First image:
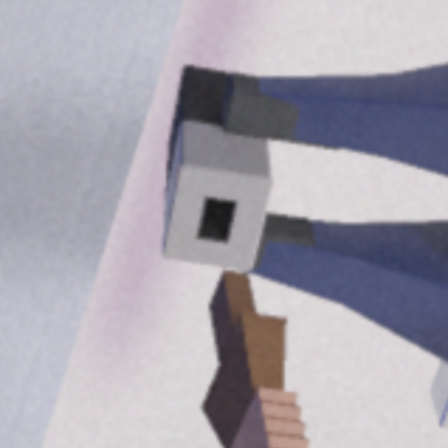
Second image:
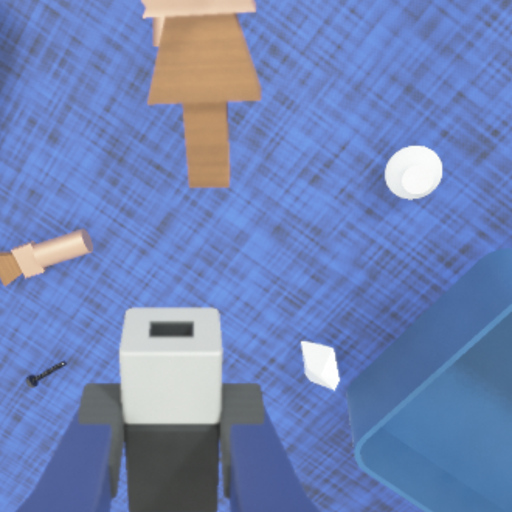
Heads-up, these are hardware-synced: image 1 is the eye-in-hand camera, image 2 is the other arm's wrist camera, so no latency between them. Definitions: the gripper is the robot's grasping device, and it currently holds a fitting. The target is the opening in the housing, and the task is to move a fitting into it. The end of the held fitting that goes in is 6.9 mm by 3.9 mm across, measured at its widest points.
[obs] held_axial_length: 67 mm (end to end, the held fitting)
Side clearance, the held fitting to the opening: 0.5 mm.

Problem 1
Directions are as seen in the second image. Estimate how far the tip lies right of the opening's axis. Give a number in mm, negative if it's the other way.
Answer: 6.9
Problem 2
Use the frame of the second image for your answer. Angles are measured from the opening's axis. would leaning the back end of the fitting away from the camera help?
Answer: yes
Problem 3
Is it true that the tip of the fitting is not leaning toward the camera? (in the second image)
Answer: Yes
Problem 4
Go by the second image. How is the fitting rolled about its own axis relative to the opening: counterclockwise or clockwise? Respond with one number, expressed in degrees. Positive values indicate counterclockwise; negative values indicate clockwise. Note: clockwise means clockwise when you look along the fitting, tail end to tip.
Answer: -6
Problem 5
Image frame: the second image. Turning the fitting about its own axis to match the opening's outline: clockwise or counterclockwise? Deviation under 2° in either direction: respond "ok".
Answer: counterclockwise
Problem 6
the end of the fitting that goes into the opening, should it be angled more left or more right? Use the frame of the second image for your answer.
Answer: left
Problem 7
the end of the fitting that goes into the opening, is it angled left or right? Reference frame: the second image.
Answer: right
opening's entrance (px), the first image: [216, 220]
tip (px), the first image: [228, 288]
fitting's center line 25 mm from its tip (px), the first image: [252, 418]
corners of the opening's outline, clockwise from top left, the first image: [206, 198], [235, 202], [226, 241], [198, 237]
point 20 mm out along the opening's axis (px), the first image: [218, 288]
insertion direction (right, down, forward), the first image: [-0.07, -0.50, 0.86]
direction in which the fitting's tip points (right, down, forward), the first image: [-0.17, -0.58, 0.80]
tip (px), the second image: [210, 182]
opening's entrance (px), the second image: [171, 328]
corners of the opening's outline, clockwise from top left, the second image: [152, 322], [191, 322], [192, 336], [150, 336]
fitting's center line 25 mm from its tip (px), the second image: [201, 33]
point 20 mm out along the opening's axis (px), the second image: [170, 234]
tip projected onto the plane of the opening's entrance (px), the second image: [207, 328]
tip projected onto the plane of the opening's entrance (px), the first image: [224, 185]
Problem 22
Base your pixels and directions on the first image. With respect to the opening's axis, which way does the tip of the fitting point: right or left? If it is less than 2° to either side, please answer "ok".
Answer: left
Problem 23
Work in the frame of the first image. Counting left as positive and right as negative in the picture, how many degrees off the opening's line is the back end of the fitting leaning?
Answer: -6°
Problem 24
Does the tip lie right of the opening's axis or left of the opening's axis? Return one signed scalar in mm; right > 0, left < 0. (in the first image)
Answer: 1.5
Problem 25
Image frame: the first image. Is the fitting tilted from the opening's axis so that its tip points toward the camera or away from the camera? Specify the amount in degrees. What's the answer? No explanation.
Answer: toward, 6°
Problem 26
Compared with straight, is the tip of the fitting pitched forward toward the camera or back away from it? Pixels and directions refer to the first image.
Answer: The tip is pitched forward toward the camera.
